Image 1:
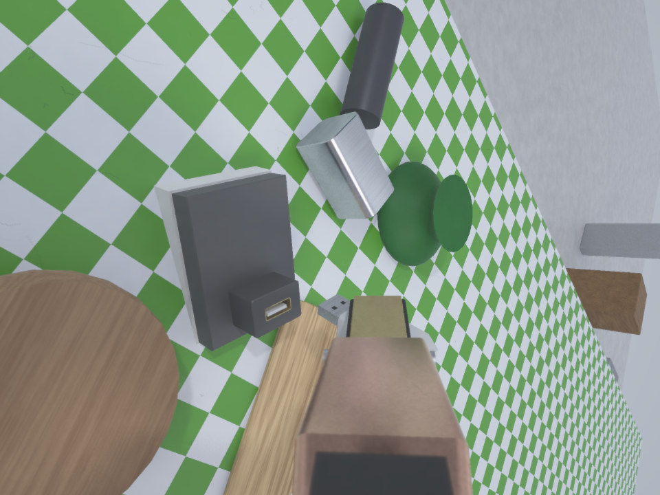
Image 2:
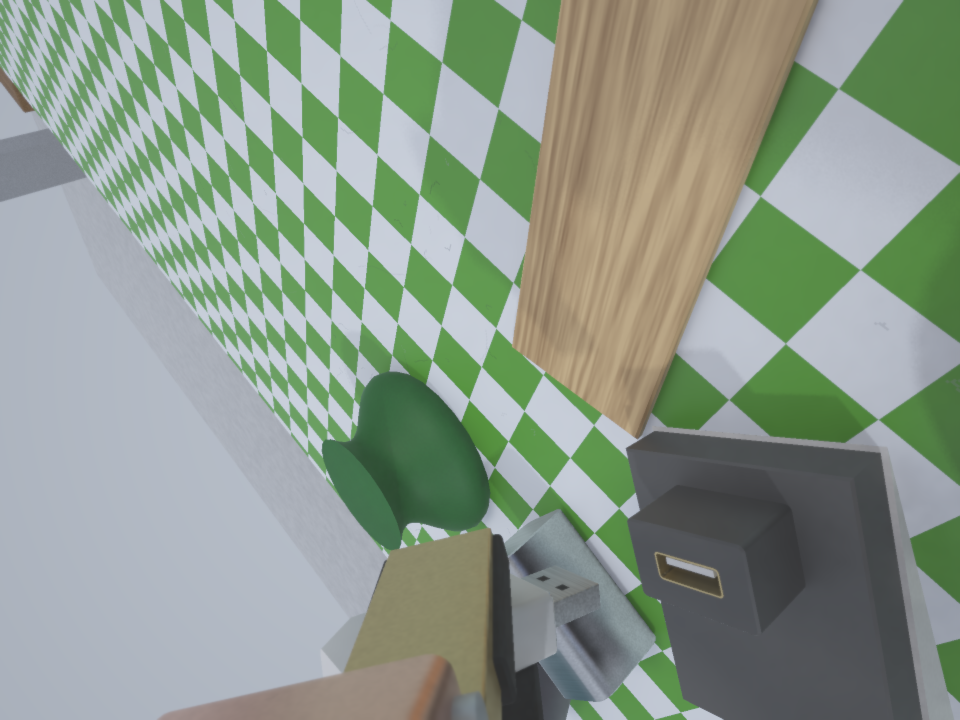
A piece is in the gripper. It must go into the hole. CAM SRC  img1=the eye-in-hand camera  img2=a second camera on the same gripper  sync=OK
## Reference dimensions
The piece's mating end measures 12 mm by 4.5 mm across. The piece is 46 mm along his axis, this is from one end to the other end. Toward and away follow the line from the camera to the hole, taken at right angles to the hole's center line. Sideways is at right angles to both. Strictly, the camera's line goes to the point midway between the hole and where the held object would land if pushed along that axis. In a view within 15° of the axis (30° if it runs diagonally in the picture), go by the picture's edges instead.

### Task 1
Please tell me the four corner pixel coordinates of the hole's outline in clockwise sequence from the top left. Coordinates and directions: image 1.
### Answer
(265, 309), (289, 297), (290, 308), (266, 320)

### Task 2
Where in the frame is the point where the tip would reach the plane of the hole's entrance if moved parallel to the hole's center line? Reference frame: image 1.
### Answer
(306, 295)

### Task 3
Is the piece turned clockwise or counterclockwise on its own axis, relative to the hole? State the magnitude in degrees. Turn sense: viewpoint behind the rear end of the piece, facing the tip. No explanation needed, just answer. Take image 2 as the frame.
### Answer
0°

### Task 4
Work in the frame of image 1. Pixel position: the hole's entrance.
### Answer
(278, 309)

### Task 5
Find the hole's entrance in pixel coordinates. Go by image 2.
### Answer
(687, 574)

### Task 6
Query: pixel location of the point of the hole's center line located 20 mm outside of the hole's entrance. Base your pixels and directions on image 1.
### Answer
(313, 325)

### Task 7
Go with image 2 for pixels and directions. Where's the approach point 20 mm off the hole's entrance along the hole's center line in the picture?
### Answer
(612, 637)

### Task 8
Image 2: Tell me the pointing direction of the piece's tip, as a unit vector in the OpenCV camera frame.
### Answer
[0.83, -0.11, 0.54]

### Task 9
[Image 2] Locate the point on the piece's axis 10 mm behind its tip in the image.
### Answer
(534, 602)

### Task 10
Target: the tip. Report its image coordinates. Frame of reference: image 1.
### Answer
(327, 303)

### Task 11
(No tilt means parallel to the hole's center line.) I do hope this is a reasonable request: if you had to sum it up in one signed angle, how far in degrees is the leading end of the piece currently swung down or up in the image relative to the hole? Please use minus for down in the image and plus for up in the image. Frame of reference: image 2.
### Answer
-11°

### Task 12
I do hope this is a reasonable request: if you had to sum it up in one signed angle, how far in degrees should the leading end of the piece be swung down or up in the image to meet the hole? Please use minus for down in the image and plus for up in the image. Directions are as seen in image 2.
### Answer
+11°

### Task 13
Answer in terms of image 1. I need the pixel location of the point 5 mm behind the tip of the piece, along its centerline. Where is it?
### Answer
(336, 309)

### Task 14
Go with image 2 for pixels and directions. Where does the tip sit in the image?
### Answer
(577, 585)

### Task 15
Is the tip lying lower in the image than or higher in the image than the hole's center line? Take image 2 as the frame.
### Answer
Higher

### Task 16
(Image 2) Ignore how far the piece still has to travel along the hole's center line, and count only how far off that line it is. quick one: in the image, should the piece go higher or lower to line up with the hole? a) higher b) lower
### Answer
b

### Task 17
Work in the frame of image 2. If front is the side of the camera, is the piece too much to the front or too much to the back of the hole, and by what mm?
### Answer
Too much to the back, 11.7 mm.

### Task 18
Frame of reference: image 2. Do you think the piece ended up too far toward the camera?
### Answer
No

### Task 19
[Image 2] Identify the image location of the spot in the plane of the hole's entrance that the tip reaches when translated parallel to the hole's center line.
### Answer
(620, 553)

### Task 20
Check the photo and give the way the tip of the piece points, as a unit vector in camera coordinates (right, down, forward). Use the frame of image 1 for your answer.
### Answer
[-0.75, -0.37, 0.55]
